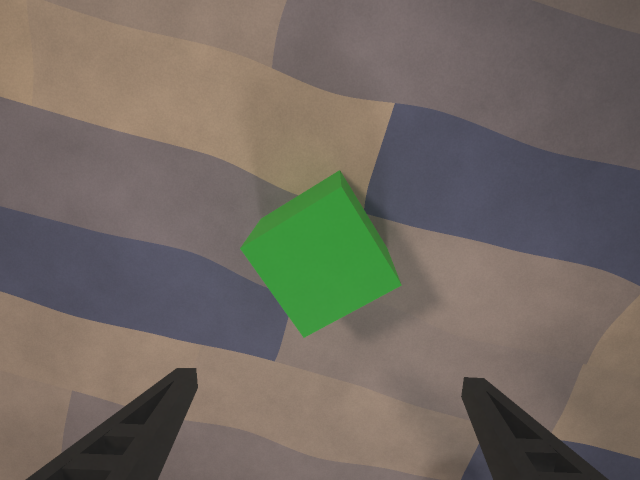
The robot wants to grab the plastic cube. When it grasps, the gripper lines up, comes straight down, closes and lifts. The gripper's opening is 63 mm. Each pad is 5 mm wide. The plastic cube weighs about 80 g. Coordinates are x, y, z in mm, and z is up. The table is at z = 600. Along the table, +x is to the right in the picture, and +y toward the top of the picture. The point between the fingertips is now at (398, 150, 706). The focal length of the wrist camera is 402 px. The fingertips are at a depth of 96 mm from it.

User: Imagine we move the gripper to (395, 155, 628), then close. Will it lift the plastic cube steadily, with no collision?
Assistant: Yes.

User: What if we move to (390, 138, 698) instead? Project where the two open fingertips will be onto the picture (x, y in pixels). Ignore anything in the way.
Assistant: (184, 398) and (420, 407)

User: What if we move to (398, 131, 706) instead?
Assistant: (204, 443) and (454, 453)

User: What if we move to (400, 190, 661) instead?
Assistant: (238, 181) and (438, 185)

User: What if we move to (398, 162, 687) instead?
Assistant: (216, 297) and (445, 303)
